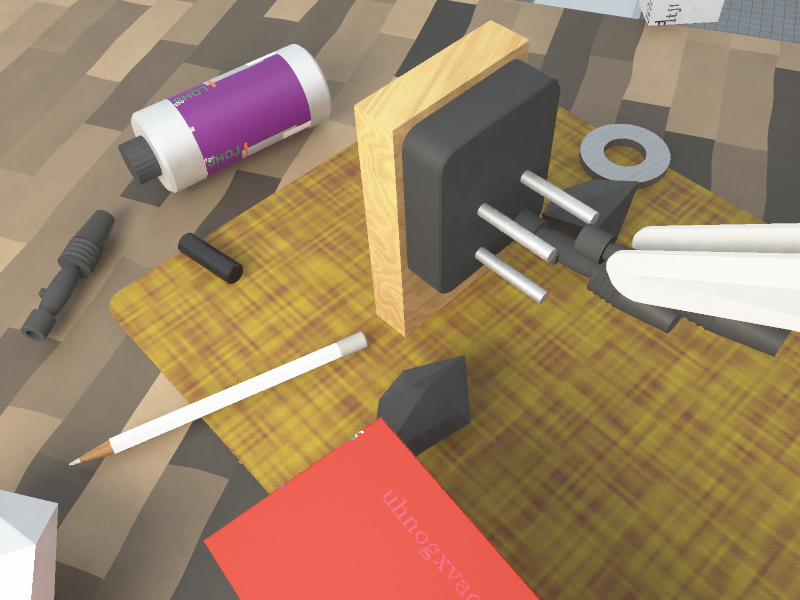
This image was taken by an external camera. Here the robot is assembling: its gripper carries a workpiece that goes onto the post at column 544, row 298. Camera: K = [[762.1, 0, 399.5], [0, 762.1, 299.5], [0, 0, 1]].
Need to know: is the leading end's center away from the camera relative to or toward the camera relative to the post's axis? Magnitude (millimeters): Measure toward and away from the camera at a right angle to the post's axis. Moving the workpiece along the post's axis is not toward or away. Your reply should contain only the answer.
toward, 11.4 mm
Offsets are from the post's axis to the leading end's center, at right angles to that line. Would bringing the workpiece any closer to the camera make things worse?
Yes
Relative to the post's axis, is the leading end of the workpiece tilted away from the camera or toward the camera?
toward
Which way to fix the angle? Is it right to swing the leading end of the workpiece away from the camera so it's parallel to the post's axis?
yes
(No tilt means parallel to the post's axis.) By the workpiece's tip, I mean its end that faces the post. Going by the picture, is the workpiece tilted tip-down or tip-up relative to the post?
tip-down
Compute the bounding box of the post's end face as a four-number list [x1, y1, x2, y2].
[539, 292, 549, 304]
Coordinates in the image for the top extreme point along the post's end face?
(548, 292)
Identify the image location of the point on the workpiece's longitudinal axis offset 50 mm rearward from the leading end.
(713, 306)
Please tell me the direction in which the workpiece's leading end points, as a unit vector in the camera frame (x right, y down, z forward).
[-0.76, -0.49, 0.42]
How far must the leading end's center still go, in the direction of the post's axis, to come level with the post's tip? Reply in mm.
2.2 mm
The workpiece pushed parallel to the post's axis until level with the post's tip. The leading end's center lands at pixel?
(576, 234)
